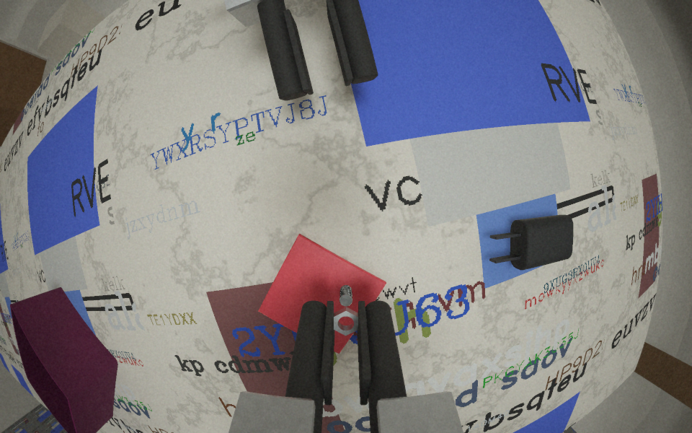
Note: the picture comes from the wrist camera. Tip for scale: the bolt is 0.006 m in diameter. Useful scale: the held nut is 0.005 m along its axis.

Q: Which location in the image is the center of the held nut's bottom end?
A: (346, 318)

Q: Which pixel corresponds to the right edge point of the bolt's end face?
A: (352, 300)

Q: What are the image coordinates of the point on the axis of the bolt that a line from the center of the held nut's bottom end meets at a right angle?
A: (345, 311)

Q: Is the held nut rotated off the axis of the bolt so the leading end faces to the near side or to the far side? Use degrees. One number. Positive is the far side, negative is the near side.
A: 4

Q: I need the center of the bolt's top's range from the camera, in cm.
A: 11.7 cm

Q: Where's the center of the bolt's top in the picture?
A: (345, 300)

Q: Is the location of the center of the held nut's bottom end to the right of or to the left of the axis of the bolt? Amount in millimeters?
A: 0.0 mm

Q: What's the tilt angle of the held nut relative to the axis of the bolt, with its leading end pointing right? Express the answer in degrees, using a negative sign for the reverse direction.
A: 1

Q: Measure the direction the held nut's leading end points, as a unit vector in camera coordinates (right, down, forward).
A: [0.01, 0.01, 1.00]

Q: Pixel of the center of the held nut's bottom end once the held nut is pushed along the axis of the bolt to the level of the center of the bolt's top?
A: (346, 308)

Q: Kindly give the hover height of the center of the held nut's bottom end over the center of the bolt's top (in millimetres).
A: 11.2 mm

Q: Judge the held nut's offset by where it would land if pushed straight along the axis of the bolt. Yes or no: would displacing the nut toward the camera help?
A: Yes
